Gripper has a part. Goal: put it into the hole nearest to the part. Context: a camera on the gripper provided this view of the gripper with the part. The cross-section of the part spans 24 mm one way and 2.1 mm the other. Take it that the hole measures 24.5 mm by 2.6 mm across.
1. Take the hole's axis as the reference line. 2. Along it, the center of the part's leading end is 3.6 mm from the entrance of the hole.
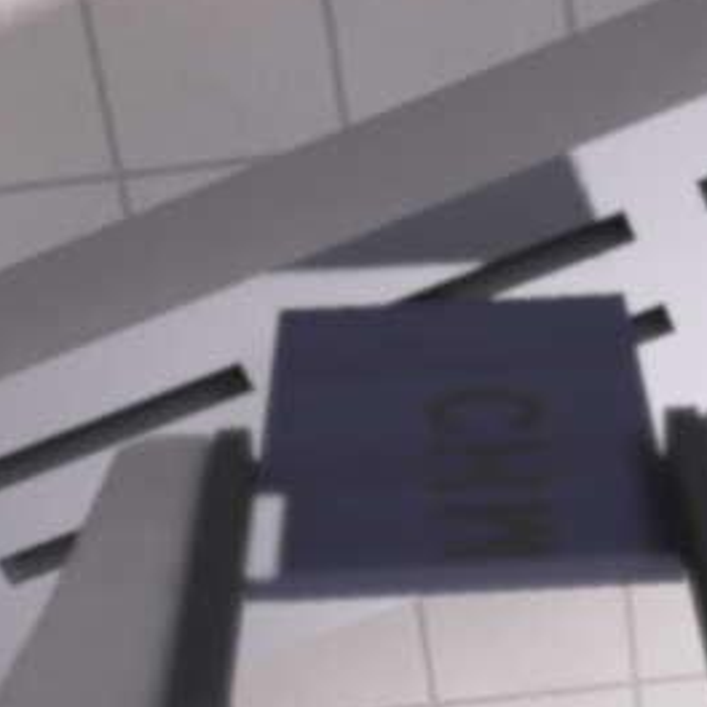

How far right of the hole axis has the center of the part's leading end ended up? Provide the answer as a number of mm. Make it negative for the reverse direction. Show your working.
Leading end at [452, 312], hole at [470, 288]
Gap along the axis ≈ 3.6 mm
Pushed straight in, it lands at [451, 289]
Its miss has a component of 19.6 px left
Scale that way ≈ 14.02 px/mm
Offset = 19.6 / 14.02 = 1.4 mm
So: -1.4
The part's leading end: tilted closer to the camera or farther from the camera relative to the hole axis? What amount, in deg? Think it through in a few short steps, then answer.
If it were straight, the part would be seen about 27° from end-on
It's seen about 27° from end-on
Its rear end leans 27 - 27 = 0°
So: 0°
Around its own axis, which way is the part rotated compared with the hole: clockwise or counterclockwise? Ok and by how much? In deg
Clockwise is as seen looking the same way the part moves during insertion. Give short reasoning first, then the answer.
Across its leading end, its midline runs from [280, 321] to [624, 304]
Matched to the hole, that would run from [296, 374] to [612, 249]
So it's rolled about 21° clockwise
So: clockwise, 21°
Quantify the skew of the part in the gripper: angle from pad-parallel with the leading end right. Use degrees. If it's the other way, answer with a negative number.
0
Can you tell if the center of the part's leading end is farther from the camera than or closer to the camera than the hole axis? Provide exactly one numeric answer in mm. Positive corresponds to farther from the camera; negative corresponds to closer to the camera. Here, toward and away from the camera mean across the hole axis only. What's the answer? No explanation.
0.0
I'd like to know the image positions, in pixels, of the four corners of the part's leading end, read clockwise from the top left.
[278, 307], [624, 290], [624, 317], [281, 334]
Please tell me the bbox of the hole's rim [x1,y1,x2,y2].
[306, 209, 637, 364]
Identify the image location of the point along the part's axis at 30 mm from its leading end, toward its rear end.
[463, 559]
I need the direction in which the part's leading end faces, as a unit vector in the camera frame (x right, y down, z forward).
[-0.02, -0.42, 0.91]
